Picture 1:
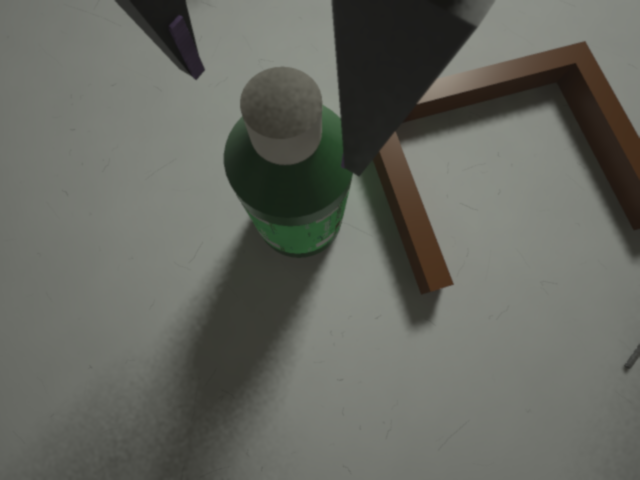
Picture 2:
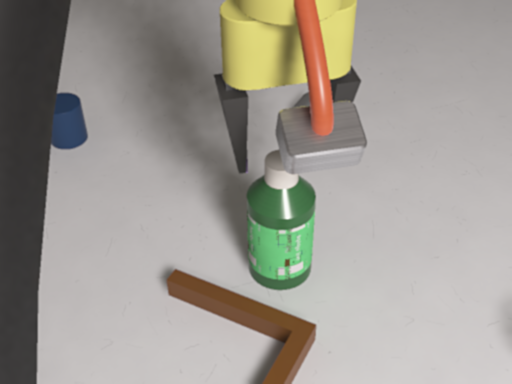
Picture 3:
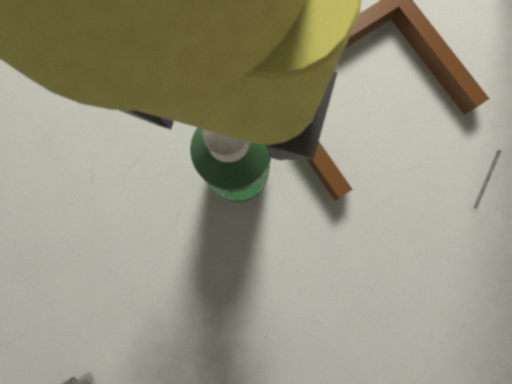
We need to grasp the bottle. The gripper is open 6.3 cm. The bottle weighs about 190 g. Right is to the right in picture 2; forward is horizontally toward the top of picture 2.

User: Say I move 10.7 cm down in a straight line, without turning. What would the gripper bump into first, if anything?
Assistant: The bottle
